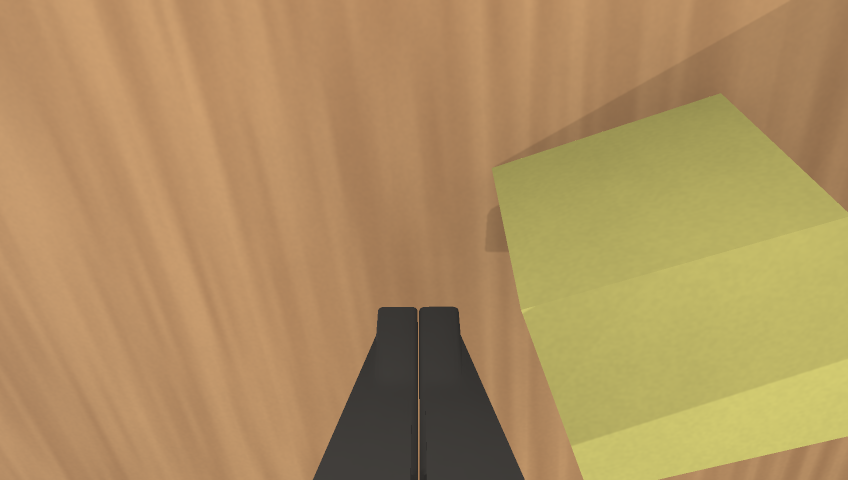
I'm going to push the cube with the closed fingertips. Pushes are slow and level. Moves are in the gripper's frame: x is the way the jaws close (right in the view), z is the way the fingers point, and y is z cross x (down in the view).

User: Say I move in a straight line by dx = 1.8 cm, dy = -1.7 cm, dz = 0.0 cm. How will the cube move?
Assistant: It slides, and turns clockwise by about 25° (seen from above).

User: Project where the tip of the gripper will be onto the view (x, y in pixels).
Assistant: (540, 235)

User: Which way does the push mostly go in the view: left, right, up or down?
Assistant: right

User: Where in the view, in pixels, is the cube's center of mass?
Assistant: (656, 288)

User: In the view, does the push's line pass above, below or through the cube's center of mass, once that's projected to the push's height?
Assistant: Above it

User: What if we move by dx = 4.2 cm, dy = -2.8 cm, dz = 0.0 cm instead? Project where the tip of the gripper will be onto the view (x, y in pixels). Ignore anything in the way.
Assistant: (733, 163)
